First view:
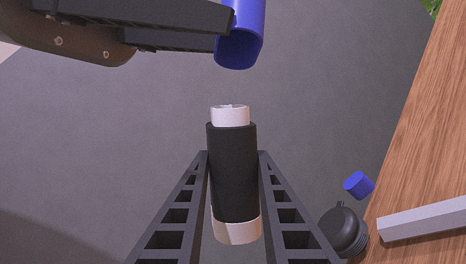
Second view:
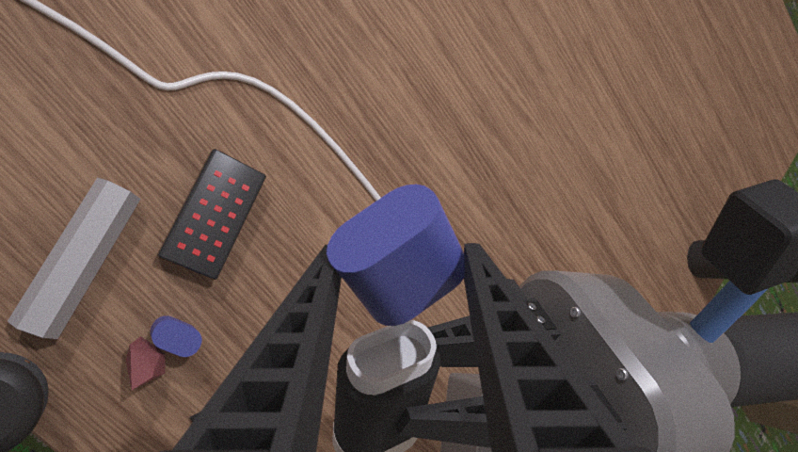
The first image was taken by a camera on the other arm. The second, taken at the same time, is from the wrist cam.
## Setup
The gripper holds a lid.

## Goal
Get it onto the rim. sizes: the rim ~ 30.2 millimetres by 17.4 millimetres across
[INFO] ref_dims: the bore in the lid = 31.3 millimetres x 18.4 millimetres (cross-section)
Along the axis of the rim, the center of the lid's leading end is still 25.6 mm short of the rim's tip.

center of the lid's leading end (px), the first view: [237, 51]
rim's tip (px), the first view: [228, 106]
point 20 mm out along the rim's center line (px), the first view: [226, 65]
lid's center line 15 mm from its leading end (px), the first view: [239, 24]
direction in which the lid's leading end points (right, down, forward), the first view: [-0.09, 0.94, -0.32]
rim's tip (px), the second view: [392, 349]
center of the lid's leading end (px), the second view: [416, 283]
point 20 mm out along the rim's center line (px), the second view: [399, 313]
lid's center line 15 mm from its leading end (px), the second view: [398, 253]
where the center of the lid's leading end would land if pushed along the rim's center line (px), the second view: [406, 331]
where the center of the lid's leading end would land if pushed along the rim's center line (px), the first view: [239, 106]
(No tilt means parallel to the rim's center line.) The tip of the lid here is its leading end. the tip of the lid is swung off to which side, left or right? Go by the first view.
left
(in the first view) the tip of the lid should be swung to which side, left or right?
right
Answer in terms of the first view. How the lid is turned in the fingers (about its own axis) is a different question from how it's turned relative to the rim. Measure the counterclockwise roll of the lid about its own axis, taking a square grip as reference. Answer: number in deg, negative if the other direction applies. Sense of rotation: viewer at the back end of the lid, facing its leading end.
+28
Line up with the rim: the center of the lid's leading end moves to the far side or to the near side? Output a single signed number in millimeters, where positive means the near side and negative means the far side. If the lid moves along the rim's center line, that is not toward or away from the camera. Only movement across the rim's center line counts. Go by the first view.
-6.9
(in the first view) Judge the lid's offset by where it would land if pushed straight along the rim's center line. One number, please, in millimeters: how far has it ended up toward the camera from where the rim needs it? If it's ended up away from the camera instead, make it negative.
+6.9 mm
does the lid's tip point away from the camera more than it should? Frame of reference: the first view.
no
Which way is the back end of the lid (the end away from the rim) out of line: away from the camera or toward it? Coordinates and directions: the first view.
Away from the camera
